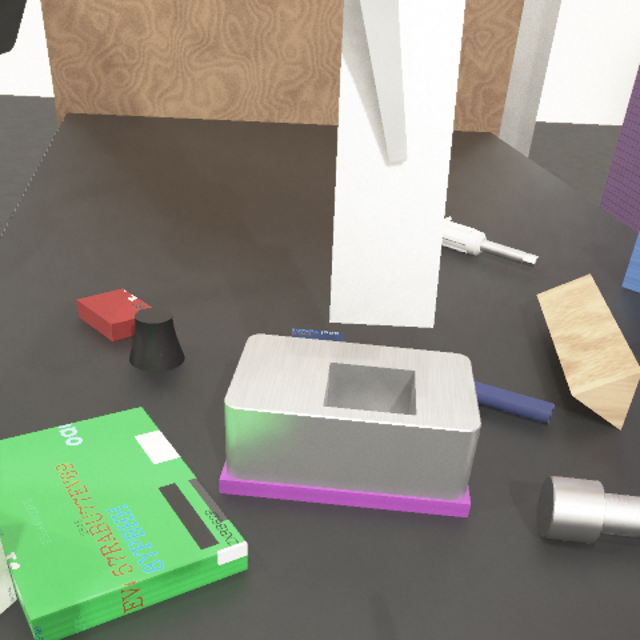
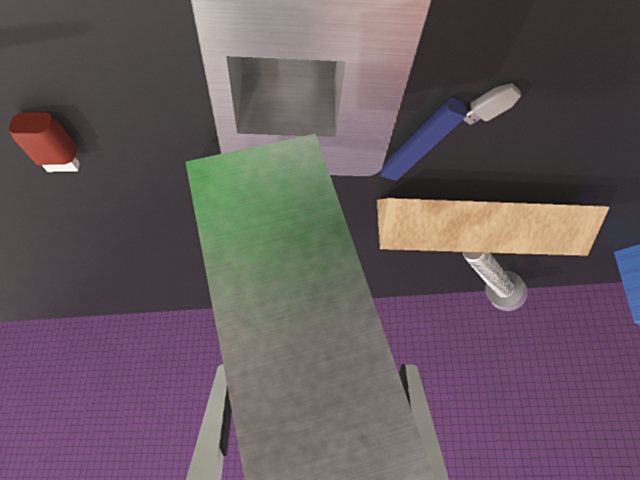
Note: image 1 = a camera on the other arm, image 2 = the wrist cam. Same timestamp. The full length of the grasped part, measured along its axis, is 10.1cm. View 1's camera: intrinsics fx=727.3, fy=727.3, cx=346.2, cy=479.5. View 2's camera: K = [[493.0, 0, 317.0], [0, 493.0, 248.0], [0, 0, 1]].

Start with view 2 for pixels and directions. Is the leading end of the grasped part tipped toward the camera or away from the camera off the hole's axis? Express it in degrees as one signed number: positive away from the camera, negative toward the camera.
3

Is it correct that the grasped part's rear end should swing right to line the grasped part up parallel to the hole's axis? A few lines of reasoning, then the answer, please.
Leading end at (258, 185)
50 mm back along its center line: (298, 336)
If it were straight, that would be at (248, 343)
The difference has a component of 49.1 px right
At about 3.77 px/mm, that's 49.1 / 3.77 = 13.0 mm
Its rear end leans asin(13.0 / 50) = 15° that way, so its leading end points left
Answer: no

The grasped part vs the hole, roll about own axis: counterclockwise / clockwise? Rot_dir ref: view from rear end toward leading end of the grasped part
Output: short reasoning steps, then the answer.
Across its leading end, its midline runs from (200, 198) to (315, 172)
Matched to the hole, that would run from (199, 196) to (315, 174)
So it's rolled about 3° counterclockwise
Answer: counterclockwise

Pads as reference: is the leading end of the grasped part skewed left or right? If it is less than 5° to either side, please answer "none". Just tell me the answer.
left

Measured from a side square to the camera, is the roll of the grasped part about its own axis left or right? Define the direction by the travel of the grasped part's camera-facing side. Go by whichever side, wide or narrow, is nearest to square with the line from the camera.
right
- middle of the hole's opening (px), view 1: (371, 387)
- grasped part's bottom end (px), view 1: (378, 316)
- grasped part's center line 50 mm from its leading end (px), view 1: (388, 172)
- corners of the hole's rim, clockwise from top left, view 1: (330, 362), (415, 370), (416, 415), (322, 406)
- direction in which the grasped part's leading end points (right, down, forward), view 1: [-0.05, 0.93, 0.37]
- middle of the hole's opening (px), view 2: (286, 100)
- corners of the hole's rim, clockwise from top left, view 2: (226, 56), (345, 61), (335, 137), (237, 133)
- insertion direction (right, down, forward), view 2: [0.00, -0.90, 0.44]
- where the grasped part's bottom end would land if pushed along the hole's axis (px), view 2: (264, 99)
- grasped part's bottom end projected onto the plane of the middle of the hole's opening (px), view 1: (369, 396)

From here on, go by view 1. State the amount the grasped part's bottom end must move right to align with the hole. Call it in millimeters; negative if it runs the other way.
0.2

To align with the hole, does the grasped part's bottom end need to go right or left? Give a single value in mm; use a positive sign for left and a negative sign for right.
-0.2

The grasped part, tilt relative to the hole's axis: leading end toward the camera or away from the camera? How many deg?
toward, 15°
